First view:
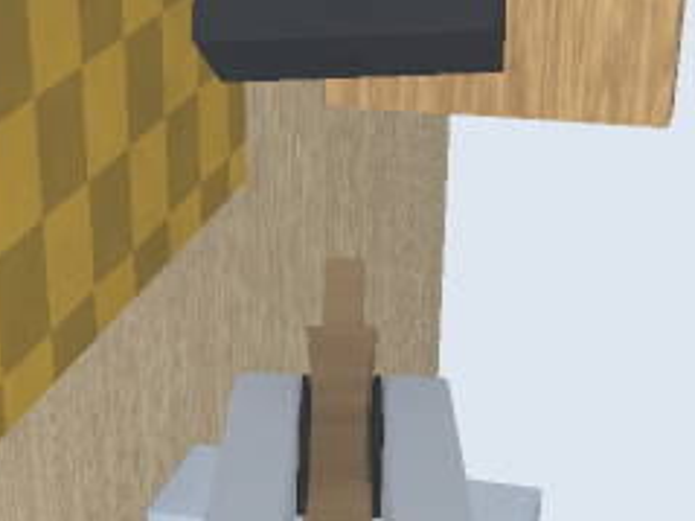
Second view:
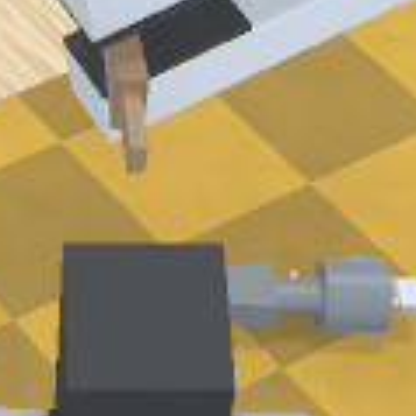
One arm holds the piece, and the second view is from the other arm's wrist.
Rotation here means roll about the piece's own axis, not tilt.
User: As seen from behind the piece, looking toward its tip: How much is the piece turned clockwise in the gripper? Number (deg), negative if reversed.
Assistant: -10.9
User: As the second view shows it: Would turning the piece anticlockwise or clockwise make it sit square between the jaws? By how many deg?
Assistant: 10.9° anticlockwise
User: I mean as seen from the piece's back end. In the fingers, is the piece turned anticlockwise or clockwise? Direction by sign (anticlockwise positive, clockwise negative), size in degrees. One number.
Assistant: 10.9
